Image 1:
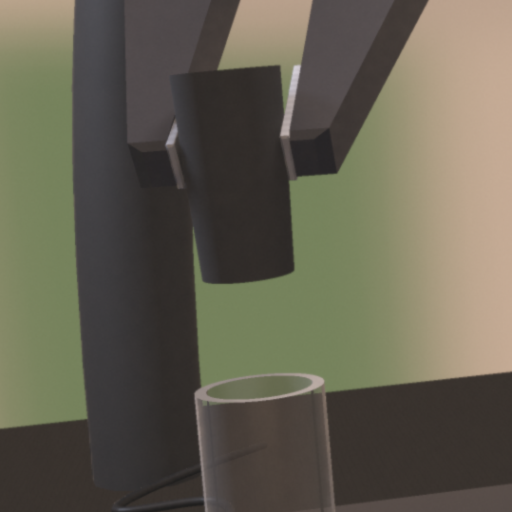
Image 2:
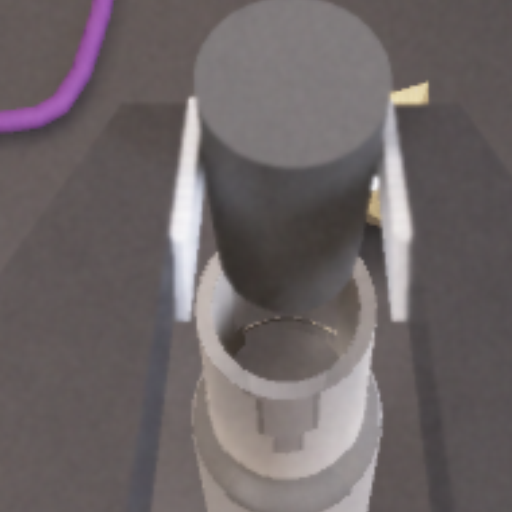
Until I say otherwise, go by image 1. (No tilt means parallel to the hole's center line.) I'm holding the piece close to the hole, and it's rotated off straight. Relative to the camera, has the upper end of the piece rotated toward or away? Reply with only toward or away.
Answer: toward
